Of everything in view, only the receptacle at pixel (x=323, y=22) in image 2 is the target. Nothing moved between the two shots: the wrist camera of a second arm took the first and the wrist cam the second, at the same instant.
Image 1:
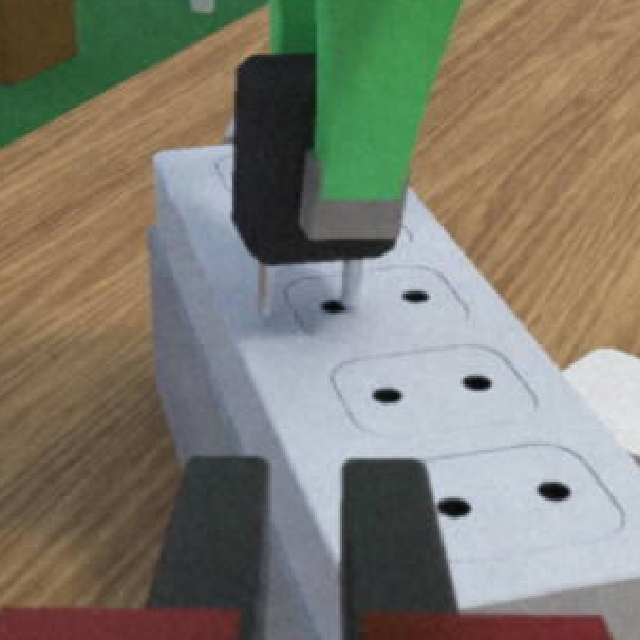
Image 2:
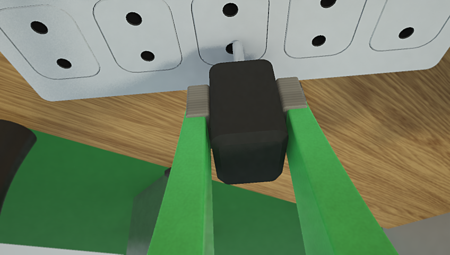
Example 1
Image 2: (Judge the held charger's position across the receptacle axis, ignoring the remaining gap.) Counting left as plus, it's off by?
39 mm

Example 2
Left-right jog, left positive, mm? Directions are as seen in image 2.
-39 mm

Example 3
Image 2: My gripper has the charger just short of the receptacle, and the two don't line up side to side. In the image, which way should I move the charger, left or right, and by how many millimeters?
Right, 39 mm

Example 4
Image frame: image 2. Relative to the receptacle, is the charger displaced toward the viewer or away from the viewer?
Away from the viewer

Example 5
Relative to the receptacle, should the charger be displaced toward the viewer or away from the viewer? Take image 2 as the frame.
Toward the viewer

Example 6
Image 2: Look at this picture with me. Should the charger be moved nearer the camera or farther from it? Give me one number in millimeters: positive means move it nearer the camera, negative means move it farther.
+6 mm

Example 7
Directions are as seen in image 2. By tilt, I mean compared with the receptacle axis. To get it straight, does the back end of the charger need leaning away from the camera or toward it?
Away from the camera
